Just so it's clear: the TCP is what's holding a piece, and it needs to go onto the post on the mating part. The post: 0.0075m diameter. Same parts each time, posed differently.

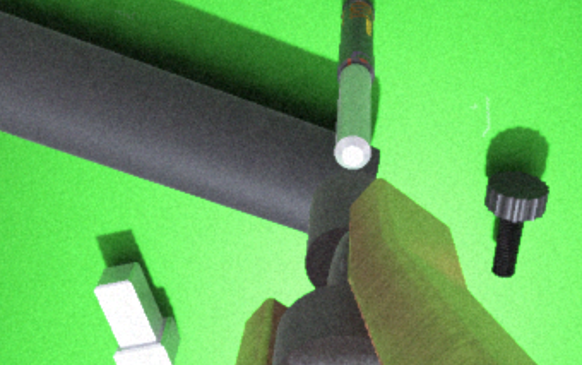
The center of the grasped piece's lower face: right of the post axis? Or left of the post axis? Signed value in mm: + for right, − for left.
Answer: 0
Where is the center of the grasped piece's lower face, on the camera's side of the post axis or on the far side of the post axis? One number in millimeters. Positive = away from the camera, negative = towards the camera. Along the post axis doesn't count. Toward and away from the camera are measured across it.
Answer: 0
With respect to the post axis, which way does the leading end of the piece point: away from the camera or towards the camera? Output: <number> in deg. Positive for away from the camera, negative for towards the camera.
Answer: 0
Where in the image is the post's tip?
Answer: (352, 156)
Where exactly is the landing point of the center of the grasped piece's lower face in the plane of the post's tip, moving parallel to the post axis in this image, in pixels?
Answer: (352, 156)

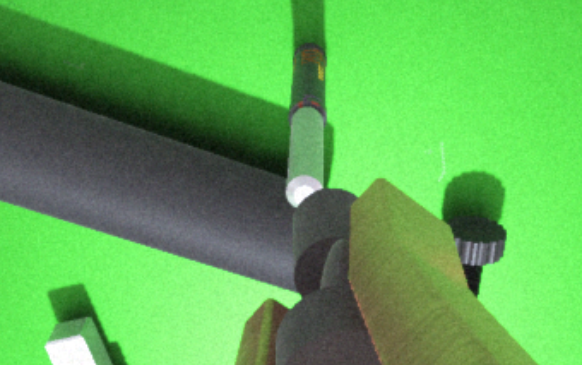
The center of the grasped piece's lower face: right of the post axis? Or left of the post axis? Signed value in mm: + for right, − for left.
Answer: 5
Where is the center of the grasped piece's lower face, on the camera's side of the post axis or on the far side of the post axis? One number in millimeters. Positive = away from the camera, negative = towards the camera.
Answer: -1
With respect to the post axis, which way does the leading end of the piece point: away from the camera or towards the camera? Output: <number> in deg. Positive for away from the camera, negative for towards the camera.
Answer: 1
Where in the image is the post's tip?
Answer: (304, 195)
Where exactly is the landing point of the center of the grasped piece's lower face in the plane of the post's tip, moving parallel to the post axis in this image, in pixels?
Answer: (331, 193)

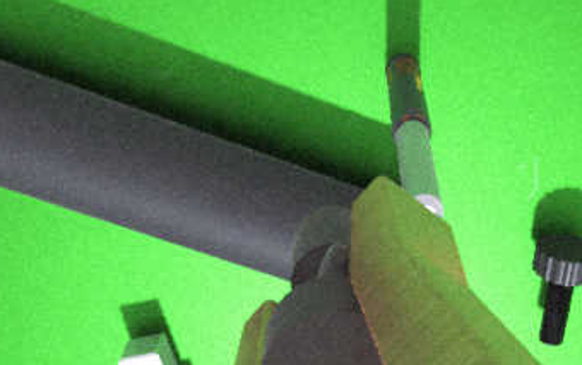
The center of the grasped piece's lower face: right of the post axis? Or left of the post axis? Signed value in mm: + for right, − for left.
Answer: -18
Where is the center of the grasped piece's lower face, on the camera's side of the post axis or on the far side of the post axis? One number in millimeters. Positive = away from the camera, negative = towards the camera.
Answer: 4
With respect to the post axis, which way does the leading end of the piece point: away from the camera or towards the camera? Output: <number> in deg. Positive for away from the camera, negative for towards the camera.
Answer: 6
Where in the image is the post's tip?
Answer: (424, 215)
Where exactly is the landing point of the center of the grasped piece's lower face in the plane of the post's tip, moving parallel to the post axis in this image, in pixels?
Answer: (333, 240)

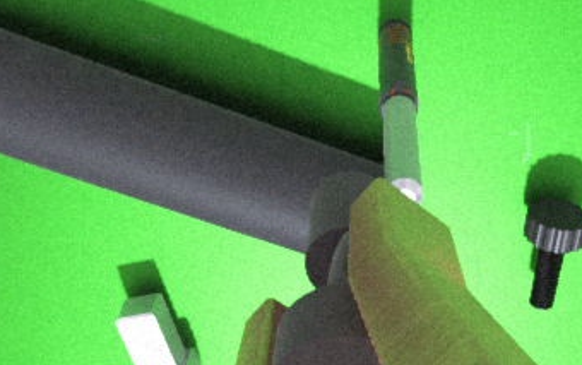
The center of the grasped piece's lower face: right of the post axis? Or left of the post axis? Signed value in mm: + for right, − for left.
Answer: -10
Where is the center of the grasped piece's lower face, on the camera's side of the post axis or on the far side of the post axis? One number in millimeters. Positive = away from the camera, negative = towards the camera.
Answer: -1
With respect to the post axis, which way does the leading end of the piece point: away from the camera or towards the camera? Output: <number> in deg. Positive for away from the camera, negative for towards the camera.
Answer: 0
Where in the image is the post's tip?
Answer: (404, 199)
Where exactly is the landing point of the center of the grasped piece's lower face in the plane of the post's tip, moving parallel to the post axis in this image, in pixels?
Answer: (351, 193)
